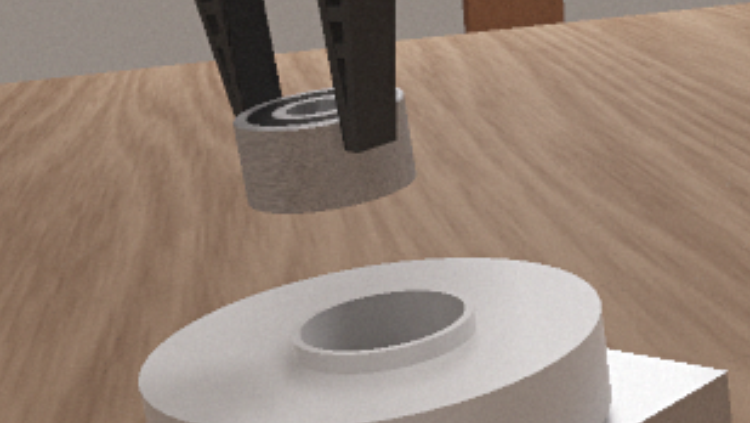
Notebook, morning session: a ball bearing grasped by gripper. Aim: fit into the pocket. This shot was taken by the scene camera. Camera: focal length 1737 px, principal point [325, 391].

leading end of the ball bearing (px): [331, 187]
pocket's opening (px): [381, 319]
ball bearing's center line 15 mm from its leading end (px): [319, 113]
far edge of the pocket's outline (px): [376, 294]
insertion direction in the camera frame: [0.18, 0.92, 0.35]
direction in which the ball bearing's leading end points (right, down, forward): [0.17, 0.92, 0.35]
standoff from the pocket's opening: 29.9 mm
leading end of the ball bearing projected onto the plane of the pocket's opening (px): [357, 328]
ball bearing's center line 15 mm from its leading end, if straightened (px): [318, 113]
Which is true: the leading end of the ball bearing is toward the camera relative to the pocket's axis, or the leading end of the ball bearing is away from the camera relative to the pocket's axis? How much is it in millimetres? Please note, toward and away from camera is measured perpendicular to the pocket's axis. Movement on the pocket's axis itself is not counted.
toward, 2.6 mm
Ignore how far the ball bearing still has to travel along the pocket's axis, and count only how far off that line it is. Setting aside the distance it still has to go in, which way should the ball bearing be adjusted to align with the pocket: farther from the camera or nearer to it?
Farther
